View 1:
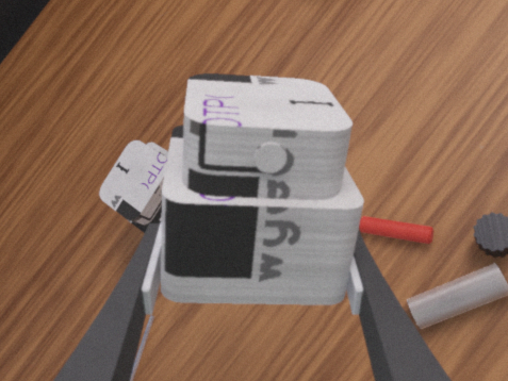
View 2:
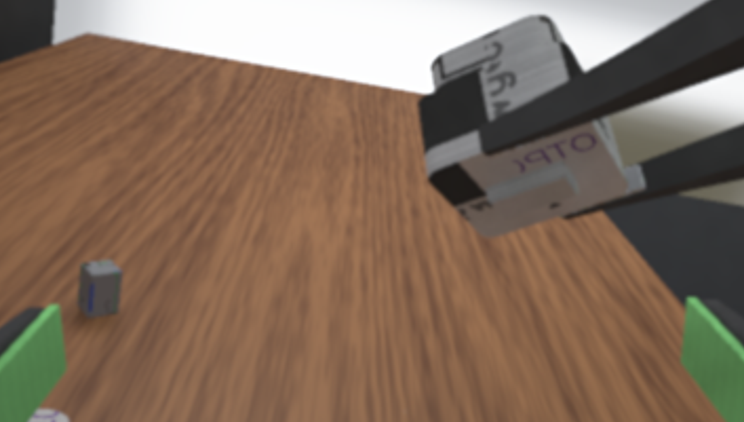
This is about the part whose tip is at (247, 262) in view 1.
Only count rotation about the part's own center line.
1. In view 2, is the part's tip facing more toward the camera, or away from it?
Toward
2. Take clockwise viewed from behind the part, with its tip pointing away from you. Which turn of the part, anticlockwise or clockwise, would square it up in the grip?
Clockwise
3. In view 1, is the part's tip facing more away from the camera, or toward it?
Away
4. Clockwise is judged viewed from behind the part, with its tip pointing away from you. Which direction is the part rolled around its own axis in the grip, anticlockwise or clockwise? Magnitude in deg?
5° anticlockwise
